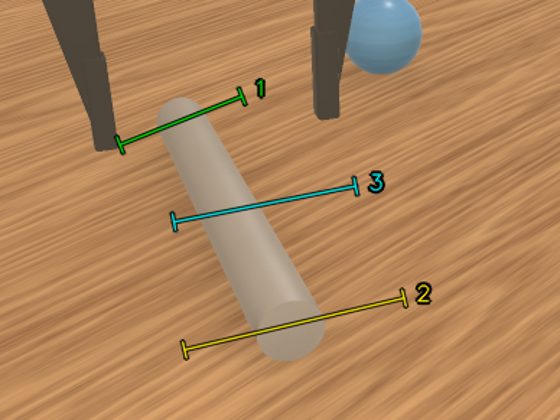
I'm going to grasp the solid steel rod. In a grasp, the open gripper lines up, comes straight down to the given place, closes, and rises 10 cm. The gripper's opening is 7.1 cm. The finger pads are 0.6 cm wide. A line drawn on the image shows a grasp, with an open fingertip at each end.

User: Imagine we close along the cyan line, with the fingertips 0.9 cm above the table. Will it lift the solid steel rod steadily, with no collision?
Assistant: Yes
